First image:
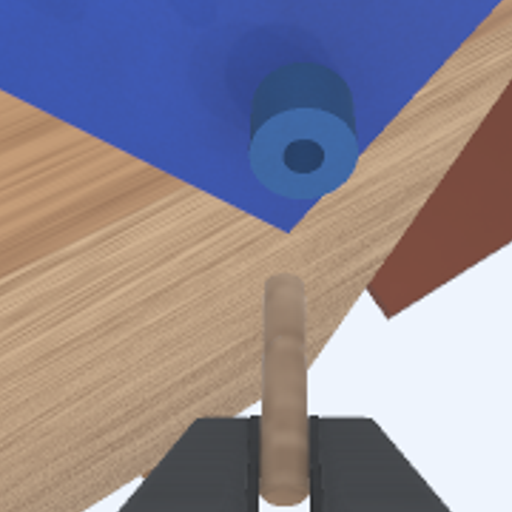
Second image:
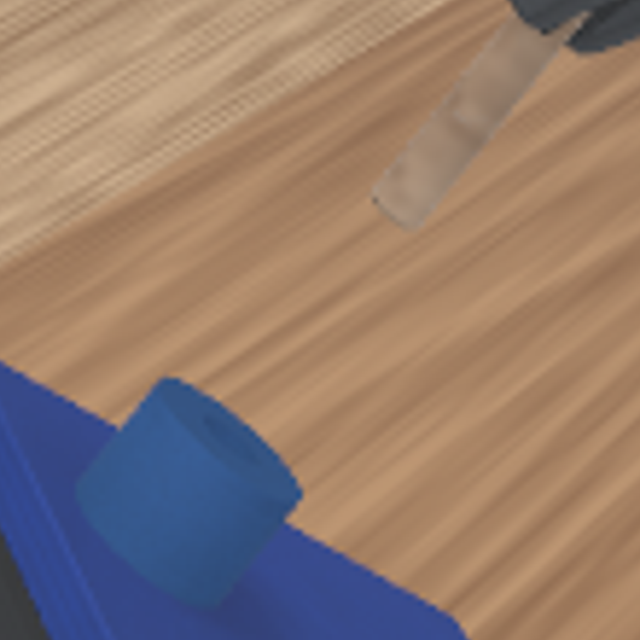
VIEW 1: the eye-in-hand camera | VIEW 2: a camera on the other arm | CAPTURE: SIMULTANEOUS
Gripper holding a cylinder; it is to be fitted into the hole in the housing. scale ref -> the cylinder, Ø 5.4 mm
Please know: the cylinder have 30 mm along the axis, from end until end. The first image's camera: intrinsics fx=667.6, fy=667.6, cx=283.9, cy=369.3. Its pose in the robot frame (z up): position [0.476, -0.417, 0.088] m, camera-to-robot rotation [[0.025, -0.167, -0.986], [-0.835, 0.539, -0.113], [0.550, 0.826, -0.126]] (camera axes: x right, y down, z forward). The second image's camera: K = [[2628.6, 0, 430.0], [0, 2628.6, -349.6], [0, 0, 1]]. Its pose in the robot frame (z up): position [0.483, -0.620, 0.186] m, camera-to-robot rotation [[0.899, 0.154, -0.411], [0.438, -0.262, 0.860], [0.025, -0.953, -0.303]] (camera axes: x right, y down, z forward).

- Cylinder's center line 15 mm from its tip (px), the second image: [495, 83]
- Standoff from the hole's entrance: 23.4 mm
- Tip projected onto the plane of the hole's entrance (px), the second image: [225, 422]
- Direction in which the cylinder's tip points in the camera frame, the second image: [-0.62, 0.78, -0.03]

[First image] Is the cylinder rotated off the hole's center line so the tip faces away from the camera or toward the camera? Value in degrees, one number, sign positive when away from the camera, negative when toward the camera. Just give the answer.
0
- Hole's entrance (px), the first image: [303, 156]

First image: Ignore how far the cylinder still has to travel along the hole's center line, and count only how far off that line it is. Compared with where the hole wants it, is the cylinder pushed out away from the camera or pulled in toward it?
Pushed out

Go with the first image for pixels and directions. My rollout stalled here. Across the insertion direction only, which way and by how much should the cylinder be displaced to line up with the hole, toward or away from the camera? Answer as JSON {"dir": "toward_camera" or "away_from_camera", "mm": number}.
{"dir": "toward_camera", "mm": 2.2}
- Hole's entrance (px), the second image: [230, 439]
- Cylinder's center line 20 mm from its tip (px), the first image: [284, 414]
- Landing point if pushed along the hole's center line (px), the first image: [284, 169]
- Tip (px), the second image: [390, 215]
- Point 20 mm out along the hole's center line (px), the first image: [306, 253]
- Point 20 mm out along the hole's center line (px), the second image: [372, 259]
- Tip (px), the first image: [284, 283]
